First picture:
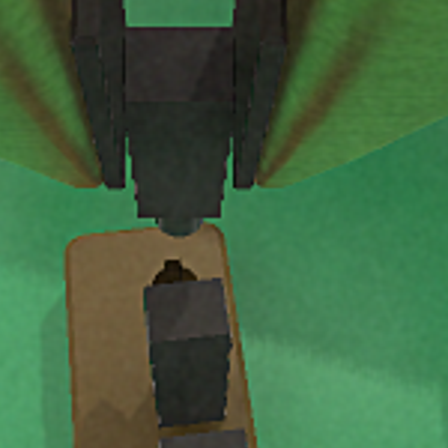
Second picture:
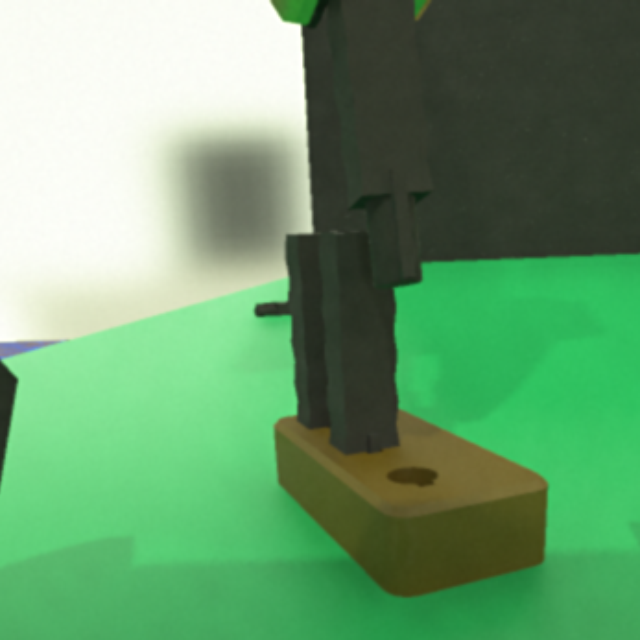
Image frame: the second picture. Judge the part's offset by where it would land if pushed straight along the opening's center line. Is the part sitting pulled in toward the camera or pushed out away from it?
Pushed out away from the camera, 0.9 mm.
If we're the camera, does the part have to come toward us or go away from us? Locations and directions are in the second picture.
toward us
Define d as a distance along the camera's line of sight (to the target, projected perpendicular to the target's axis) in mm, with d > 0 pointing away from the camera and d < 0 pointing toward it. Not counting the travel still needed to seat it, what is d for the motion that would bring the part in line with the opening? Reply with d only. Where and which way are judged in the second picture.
-0.9
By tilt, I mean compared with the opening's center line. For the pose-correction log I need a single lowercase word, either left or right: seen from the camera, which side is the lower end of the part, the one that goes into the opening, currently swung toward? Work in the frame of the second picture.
right
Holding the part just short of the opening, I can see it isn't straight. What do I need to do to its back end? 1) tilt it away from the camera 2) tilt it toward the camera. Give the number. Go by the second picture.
2
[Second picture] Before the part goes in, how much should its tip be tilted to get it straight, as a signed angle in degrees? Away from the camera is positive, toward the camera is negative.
+10.9°
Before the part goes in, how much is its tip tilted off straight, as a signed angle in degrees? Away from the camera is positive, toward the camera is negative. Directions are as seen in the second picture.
-10.9°
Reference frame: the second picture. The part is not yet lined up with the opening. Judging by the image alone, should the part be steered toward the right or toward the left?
Toward the right
